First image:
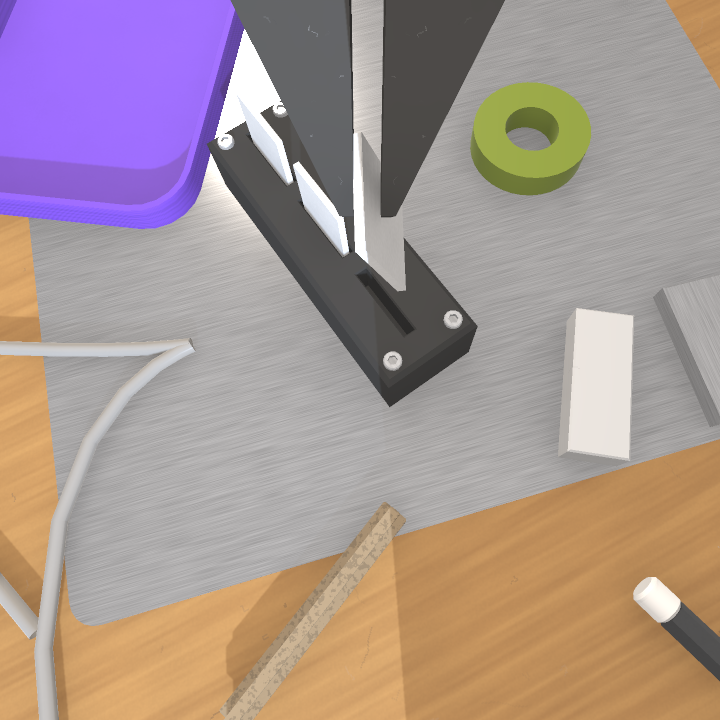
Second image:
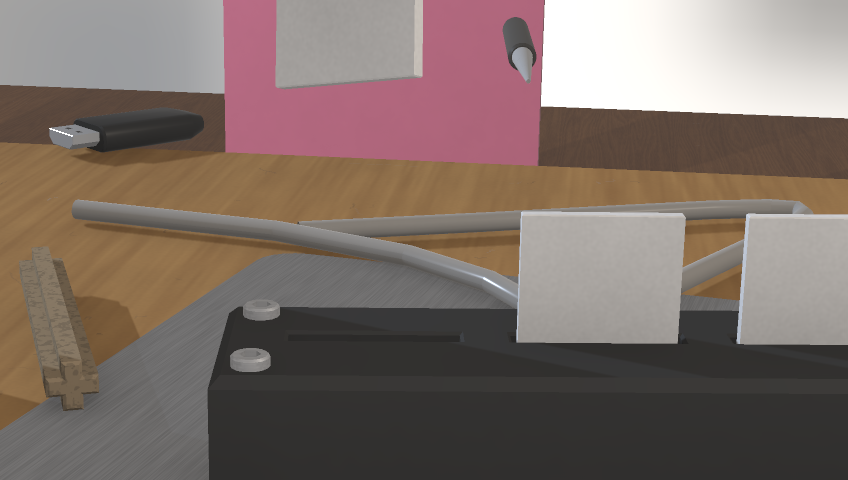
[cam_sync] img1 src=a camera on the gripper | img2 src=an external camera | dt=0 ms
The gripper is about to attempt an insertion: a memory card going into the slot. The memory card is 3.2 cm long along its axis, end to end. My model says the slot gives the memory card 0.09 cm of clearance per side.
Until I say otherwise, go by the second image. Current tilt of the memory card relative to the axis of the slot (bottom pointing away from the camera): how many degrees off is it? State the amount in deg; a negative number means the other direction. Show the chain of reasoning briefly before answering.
If it were straight, the memory card would be seen about 80° from end-on
It's seen about 98° from end-on
Its top leans 98 - 80 = 18° away from the camera, so its bottom points towards the camera
Answer: -18
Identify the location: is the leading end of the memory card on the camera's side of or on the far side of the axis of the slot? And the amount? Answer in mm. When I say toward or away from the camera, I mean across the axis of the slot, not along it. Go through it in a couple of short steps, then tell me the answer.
The second image: bottom at (347, 83), slot at (374, 336)
The first image: bottom at (399, 243), slot at (384, 301)
Let g be the gap along the axis, d the offset away from the second image's camera, and s the offset to the right in the second image
s ≈ -4.2 mm
In the second image it looks 35.6 mm out along the axis: 0.94 g + 0.33 d = 35.6
In the first image it looks 4.4 mm across the axis (right is positive): -0.84 d - 0.55 s = 4.4
Solving: g = 38.7 mm, d = -2.5 mm
Answer: 2.5 mm to the camera's side
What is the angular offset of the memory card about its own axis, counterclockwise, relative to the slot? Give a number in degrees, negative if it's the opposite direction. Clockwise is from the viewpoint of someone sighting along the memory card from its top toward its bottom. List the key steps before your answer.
Across its bottom, its midline runs from (279, 88) to (418, 76)
Matched to the slot, that would run from (261, 81) to (432, 84)
So it's rolled about 35° clockwise
Answer: -35
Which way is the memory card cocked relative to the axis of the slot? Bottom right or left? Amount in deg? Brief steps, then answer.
Bottom at (347, 83)
10 mm back along its center line: (347, 12)
If it were straight, that would be at (347, 12)
The difference has a component of 0.3 px right
At about 7.13 px/mm, that's 0.3 / 7.13 = 0.0 mm
Its top leans asin(0.0 / 10) = 0° that way
Answer: 0°
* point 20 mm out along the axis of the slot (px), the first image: (383, 271)
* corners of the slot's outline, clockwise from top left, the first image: (356, 274), (366, 267), (414, 329), (404, 336)
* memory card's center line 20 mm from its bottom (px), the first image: (376, 213)
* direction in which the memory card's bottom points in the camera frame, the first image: [0.30, 0.13, 0.95]
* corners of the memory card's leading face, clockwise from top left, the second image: (275, 87), (413, 75), (422, 77), (284, 89)
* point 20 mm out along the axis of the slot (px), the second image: (375, 206)
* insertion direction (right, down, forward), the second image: [-0.02, 0.96, 0.27]
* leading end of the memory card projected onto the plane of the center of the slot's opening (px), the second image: (345, 341)
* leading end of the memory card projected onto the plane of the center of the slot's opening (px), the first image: (399, 306)
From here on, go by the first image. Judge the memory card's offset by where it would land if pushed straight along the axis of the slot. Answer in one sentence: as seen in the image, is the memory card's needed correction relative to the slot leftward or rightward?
Its needed correction is leftward.
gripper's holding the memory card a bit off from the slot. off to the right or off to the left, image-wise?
to the right
